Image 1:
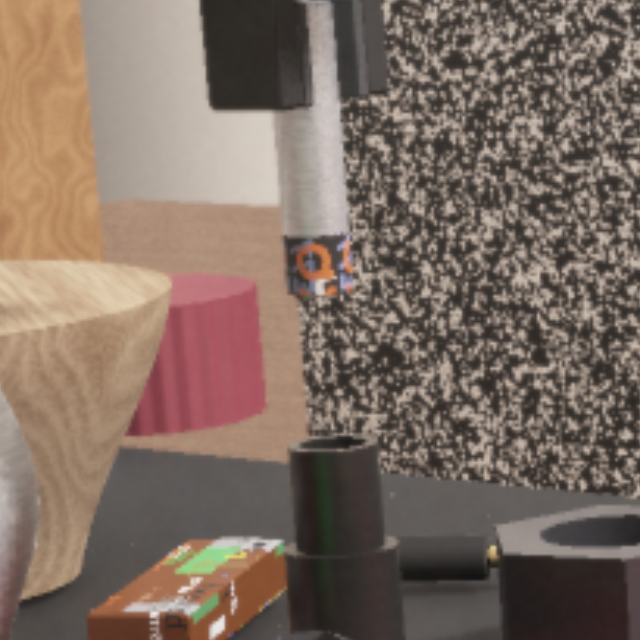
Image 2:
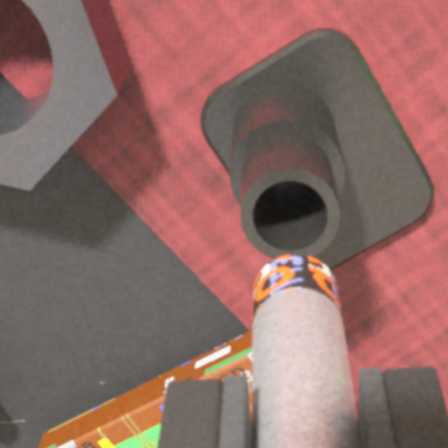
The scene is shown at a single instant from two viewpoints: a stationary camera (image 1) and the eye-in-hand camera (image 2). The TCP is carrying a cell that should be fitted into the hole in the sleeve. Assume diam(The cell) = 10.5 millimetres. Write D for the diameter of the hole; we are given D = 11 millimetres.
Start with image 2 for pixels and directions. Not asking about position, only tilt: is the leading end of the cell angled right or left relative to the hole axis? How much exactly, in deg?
0°

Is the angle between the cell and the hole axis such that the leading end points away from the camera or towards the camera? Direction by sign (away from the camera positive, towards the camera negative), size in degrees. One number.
0
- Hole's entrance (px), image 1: (333, 443)
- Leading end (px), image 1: (320, 292)
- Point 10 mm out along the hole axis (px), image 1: (328, 380)
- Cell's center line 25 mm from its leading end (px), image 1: (307, 130)
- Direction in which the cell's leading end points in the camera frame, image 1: [0.06, 0.94, 0.34]
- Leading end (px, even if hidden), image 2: (295, 291)
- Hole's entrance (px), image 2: (290, 216)
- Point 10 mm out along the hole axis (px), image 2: (292, 244)
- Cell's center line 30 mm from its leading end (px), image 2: (305, 432)
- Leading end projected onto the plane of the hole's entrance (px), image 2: (290, 217)
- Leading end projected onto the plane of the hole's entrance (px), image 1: (332, 443)
